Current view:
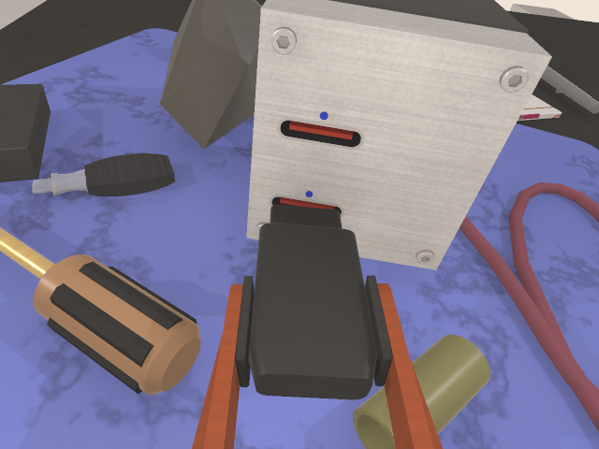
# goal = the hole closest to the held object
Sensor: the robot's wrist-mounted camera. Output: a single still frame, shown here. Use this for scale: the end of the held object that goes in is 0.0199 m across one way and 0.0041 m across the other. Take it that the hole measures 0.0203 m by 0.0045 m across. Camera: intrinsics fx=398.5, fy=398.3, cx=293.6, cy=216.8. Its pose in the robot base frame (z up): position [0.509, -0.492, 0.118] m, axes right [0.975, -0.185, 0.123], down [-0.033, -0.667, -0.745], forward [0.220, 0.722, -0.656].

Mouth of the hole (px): (306, 207)
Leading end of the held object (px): (305, 211)
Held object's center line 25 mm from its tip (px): (308, 278)
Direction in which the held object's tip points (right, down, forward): [-0.01, -0.65, 0.76]
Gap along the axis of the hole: 2 mm
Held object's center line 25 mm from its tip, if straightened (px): (295, 278)
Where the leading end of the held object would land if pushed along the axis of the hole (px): (306, 207)
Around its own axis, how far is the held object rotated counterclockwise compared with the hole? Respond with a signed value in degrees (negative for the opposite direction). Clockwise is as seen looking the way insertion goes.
0
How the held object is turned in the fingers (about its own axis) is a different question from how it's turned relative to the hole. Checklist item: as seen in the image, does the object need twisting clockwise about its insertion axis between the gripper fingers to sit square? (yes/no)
No
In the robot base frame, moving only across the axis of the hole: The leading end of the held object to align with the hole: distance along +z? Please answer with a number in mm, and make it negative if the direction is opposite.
0
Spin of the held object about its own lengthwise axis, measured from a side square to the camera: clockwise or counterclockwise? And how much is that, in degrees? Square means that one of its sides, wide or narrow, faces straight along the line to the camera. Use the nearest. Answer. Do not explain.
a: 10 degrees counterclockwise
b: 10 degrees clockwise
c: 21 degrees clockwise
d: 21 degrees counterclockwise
b
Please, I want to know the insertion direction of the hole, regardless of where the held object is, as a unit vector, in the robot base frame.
[0.30, 0.95, 0.00]
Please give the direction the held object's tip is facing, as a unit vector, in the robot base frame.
[0.18, 0.98, -0.02]
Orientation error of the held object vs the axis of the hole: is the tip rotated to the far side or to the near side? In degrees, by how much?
1 degree to the far side
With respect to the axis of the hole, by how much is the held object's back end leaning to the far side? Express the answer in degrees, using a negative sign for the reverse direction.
-1
